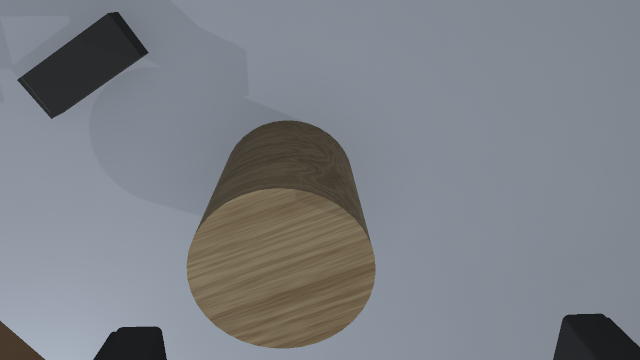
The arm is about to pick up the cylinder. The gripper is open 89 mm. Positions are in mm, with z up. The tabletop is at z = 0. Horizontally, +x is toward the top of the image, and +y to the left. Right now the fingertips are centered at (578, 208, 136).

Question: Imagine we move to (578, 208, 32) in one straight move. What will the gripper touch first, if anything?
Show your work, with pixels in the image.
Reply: Path of the gripper's tip: (363, 357) to (335, 182)
Height above the table: 136 mm to 32 mm
After 53 mm, a finger hits the cylinder at (212, 269).
Answer: The cylinder
